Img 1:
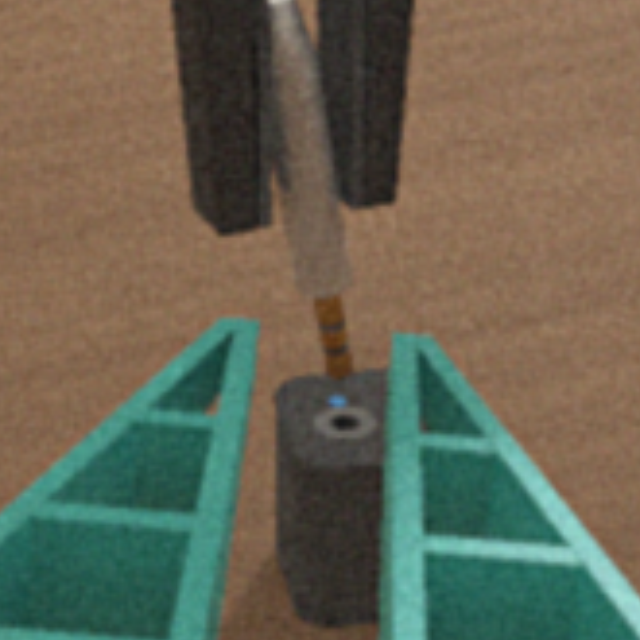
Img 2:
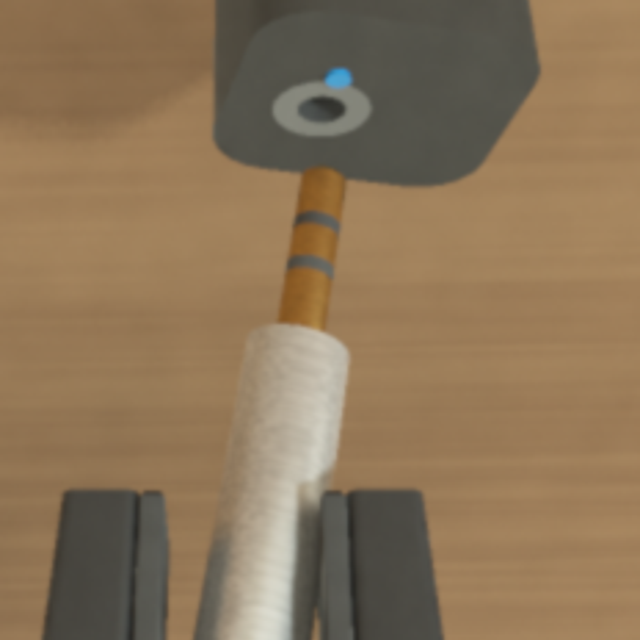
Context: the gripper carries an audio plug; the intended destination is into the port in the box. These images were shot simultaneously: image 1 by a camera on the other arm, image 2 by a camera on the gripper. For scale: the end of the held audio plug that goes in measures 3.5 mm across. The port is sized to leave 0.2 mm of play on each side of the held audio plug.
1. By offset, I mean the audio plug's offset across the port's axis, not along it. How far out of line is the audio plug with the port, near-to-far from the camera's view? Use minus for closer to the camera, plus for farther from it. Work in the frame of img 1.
+1.1 mm
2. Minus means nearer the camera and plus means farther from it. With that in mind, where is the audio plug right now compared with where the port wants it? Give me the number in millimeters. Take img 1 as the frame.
+1.1 mm
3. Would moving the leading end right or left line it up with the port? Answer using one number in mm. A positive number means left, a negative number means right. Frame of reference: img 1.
-0.6
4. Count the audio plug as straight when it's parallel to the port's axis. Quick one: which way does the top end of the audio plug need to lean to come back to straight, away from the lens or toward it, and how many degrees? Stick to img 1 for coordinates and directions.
Away from the lens, 5°
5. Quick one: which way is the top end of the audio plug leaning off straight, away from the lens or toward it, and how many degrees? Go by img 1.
Toward the lens, 5°
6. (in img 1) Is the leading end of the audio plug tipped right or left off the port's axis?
right
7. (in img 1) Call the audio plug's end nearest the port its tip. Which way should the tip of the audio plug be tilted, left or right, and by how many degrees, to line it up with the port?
Left, 9 degrees
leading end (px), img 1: x=341, y=374
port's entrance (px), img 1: x=345, y=423
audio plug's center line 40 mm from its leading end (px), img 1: x=289, y=89
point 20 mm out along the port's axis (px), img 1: x=346, y=284
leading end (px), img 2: x=324, y=173
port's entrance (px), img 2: x=321, y=109
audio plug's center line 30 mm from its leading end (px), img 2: x=259, y=594
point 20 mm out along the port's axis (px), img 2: x=332, y=352
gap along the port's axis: 6.5 mm
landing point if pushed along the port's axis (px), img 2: x=321, y=100
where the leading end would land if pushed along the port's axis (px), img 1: x=340, y=418
